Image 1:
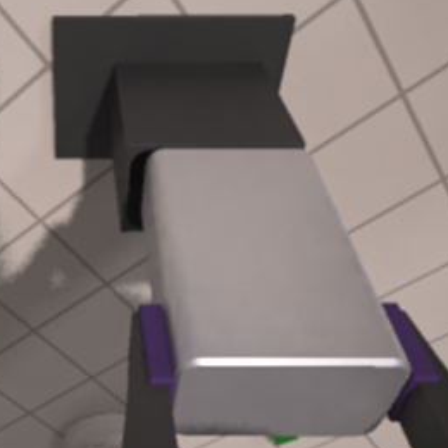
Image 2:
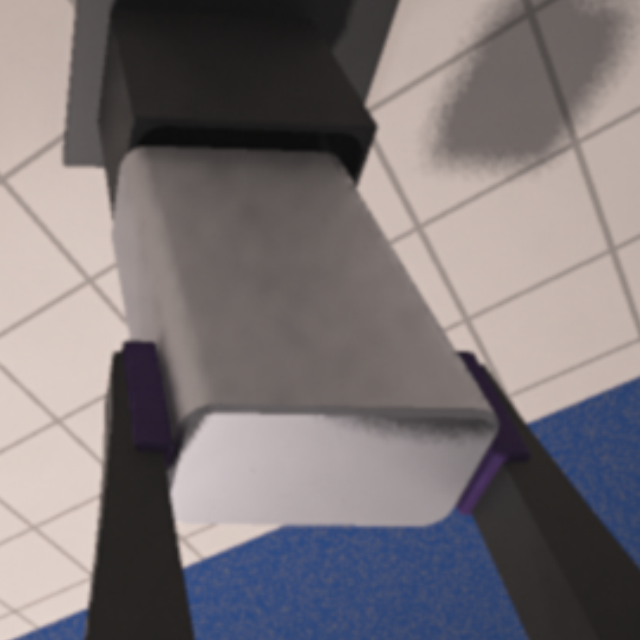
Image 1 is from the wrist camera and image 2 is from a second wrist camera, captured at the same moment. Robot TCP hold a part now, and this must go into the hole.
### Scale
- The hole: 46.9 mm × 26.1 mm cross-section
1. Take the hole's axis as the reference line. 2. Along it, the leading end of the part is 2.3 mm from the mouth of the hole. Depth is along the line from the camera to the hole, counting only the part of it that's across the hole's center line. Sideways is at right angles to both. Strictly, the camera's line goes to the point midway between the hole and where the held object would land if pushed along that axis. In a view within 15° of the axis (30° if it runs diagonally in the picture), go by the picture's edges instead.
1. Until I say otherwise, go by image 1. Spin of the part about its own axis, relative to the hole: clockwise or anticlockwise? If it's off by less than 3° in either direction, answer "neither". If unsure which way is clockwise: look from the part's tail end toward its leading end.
neither
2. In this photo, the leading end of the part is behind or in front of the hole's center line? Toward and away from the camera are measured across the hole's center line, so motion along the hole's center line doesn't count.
In front
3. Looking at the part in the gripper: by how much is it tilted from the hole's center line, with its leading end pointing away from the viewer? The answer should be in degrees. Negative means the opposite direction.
-1
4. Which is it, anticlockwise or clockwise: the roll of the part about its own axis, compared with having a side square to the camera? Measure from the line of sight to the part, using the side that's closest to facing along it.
Clockwise
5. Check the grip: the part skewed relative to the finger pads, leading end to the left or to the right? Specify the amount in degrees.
1° right
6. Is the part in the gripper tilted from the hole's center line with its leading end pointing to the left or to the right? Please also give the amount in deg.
1° right
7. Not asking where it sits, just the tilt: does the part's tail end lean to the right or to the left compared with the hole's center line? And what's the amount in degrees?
1° left
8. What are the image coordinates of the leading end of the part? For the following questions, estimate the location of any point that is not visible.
(223, 187)
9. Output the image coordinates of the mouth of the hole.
(208, 190)
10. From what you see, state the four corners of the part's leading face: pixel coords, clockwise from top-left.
(150, 150), (311, 150), (290, 220), (143, 220)
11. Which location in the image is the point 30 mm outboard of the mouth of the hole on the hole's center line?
(226, 253)
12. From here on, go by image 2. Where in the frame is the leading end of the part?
(222, 203)
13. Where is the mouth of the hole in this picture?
(240, 187)
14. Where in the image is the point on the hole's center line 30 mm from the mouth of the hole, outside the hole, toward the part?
(270, 270)
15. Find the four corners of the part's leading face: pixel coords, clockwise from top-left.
(126, 148), (340, 155), (310, 252), (113, 247)
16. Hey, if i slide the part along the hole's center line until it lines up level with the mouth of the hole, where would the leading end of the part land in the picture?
(221, 197)
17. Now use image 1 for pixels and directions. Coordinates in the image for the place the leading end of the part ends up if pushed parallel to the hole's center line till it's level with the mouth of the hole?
(222, 182)
